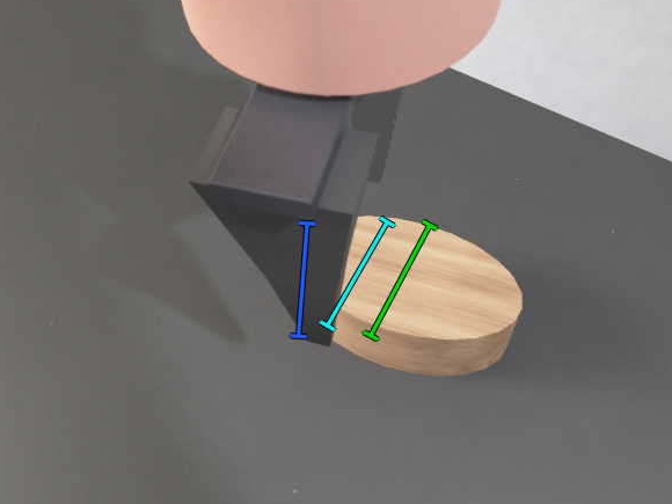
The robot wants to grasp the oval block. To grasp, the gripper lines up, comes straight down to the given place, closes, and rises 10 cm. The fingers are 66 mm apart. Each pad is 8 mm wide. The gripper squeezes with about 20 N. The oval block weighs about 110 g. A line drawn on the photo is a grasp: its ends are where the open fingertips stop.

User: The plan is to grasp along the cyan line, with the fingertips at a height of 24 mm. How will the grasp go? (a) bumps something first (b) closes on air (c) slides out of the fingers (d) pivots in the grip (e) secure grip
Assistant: e
